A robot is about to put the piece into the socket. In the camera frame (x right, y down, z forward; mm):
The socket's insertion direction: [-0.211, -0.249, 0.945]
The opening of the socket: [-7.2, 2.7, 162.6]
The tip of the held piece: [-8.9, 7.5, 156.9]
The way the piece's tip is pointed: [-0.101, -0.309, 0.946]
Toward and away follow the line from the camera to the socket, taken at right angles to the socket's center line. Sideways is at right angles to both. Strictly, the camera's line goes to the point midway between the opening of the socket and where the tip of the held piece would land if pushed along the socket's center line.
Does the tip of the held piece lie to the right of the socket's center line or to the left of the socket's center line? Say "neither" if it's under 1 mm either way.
left
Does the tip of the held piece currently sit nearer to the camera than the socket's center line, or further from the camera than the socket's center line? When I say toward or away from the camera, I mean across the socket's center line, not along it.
further
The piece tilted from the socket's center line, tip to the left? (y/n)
no
